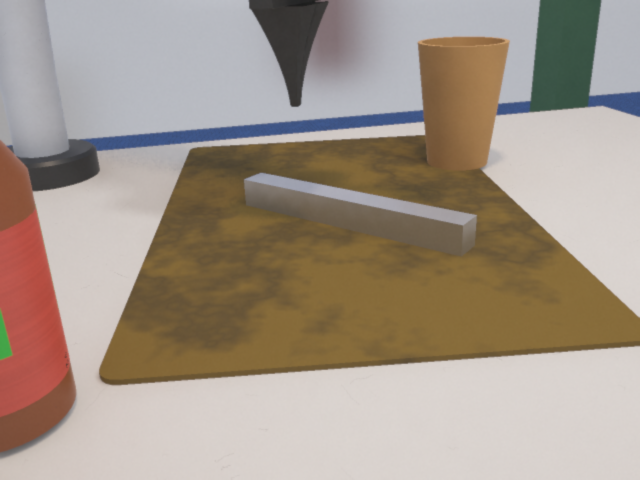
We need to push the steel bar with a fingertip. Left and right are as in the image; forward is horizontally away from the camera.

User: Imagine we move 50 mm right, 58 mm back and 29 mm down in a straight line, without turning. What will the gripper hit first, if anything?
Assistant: Nothing
